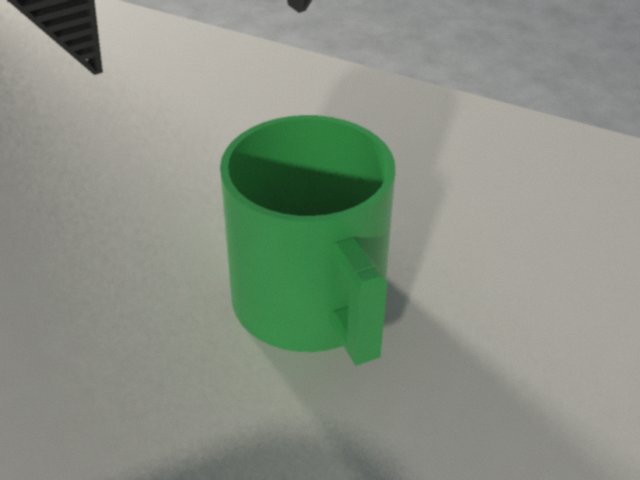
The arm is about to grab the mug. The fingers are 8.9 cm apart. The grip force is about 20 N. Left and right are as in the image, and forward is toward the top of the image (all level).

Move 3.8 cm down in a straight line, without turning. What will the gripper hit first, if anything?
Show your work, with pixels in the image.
Path of the gripper's tip: [201, 36] to [208, 114]
Height above the table: 13.1 cm to 9.4 cm
Nothing is in the way.
Answer: Nothing
